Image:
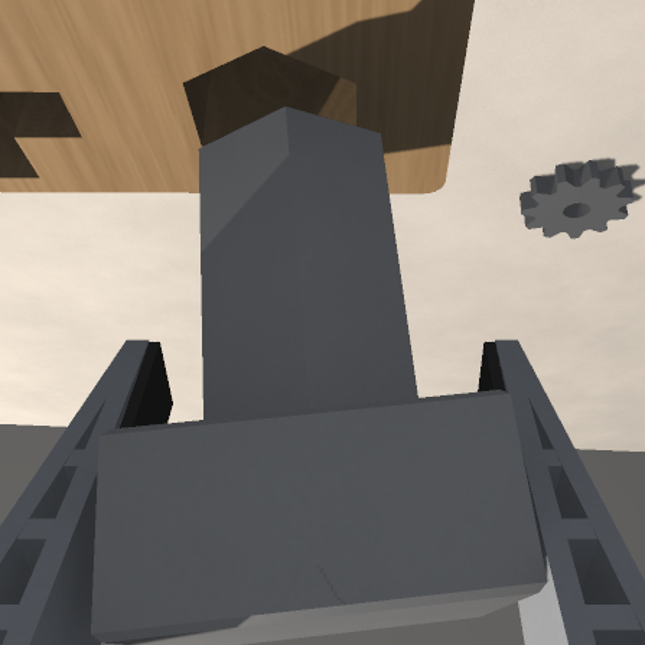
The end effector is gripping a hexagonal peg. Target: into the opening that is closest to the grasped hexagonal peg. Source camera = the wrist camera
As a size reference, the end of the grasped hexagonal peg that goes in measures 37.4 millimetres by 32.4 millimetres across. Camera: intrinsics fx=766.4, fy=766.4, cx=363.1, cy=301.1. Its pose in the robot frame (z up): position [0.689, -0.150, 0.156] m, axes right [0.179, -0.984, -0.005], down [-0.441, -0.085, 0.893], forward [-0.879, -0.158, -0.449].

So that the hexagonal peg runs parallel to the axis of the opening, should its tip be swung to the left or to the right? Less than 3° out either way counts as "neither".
right
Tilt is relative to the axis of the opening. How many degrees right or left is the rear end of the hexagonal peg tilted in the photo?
6.5° right.
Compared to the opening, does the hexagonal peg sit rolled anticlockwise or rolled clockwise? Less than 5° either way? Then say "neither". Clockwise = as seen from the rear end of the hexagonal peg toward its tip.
neither
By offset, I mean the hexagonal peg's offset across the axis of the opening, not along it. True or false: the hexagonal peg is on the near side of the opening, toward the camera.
True
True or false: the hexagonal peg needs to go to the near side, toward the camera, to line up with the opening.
False
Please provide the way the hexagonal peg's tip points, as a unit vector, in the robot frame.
[0.00, 0.11, -0.99]
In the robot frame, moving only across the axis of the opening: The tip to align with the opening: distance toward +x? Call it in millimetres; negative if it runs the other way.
-2.7
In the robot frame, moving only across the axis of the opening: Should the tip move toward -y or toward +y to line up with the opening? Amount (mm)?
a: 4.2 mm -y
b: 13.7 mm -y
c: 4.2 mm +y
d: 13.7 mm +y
c
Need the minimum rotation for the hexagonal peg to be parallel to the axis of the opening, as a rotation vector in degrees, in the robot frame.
[-6, 0, 0]
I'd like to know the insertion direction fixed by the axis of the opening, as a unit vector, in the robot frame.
[0.00, 0.00, -1.00]
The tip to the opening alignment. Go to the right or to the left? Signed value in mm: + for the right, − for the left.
-4.4
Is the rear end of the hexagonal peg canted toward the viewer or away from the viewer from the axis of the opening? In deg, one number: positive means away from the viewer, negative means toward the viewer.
0.5
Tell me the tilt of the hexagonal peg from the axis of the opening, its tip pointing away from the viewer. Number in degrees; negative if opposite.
-0.5
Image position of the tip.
[293, 166]
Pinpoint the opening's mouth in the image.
[274, 116]
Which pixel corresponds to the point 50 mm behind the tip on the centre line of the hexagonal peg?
[314, 421]
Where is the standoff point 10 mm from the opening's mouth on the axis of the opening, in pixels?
[271, 157]
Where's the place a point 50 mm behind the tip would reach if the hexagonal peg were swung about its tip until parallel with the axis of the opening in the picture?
[279, 420]
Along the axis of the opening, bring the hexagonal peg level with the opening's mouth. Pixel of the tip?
[297, 110]
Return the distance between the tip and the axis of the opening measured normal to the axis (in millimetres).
5.0 mm
